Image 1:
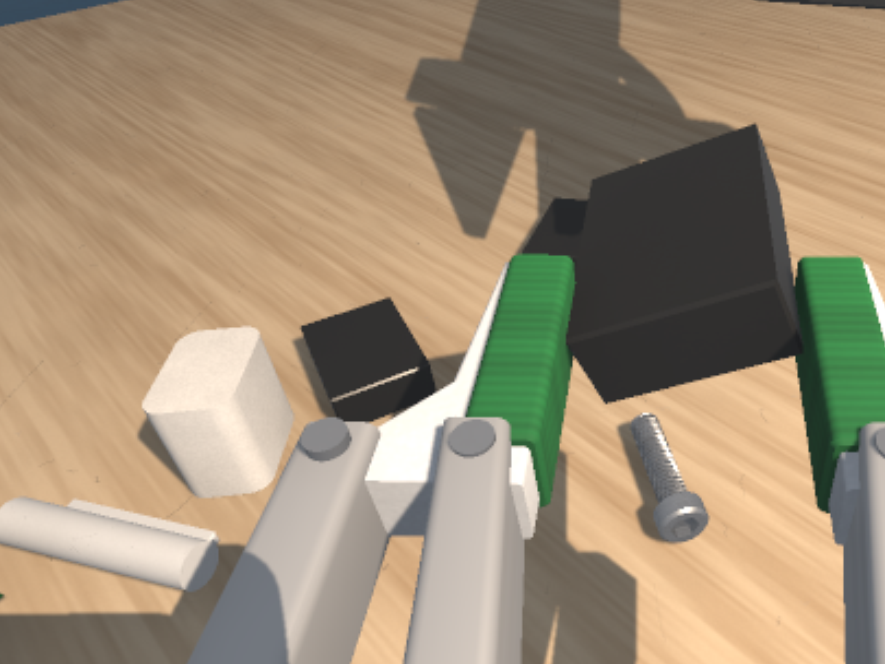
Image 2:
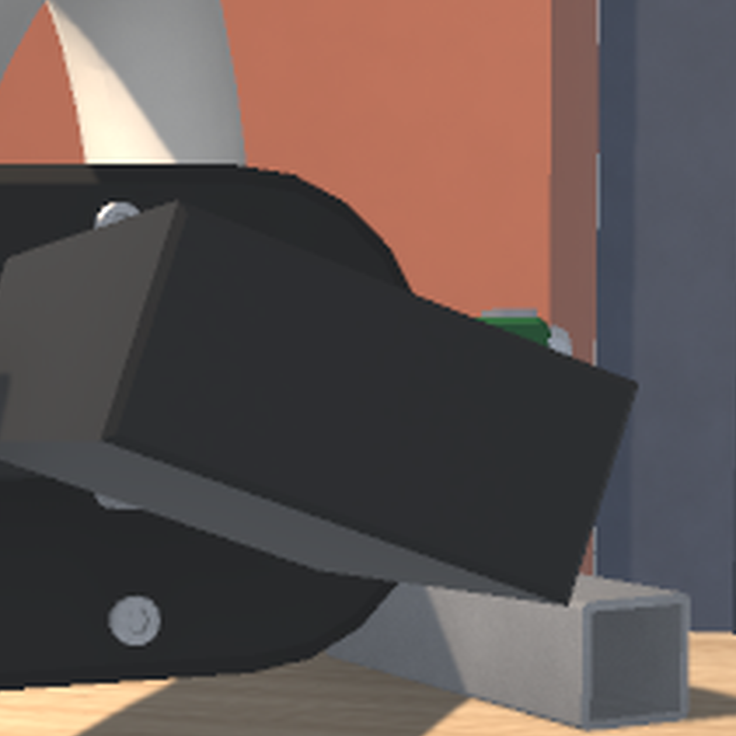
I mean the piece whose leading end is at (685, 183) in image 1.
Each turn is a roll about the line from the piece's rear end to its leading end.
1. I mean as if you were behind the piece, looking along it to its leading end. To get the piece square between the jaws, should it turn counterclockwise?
no
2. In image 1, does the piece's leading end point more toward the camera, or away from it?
away
